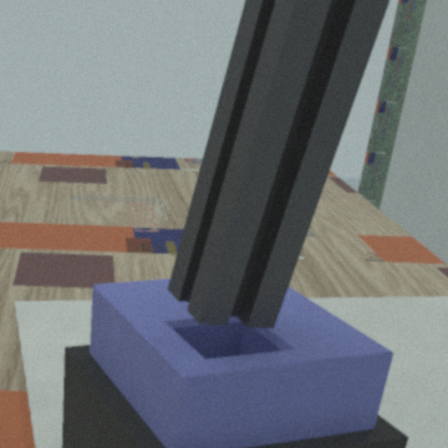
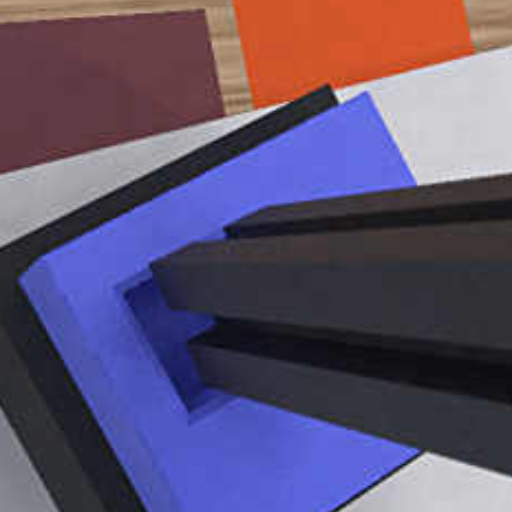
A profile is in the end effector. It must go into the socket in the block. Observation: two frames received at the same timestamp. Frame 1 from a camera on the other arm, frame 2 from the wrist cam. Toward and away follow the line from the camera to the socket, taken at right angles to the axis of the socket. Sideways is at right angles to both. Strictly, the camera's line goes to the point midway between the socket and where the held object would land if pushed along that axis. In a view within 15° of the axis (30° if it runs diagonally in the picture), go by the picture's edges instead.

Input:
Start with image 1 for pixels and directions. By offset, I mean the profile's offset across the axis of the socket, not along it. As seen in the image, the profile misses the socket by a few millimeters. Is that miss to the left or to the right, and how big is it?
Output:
To the left, 2.9 mm

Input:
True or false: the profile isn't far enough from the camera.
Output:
False

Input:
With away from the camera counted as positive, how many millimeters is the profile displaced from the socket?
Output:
1.1 mm

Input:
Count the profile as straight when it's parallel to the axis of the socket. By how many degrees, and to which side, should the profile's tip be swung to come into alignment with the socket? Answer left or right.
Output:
9 degrees, right

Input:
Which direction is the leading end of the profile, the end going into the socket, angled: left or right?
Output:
left

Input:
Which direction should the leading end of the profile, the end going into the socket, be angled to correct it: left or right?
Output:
right

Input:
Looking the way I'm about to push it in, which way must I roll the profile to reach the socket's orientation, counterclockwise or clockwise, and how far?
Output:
Counterclockwise, 2°.

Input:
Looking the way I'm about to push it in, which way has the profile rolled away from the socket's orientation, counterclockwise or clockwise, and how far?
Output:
Clockwise, 2°.
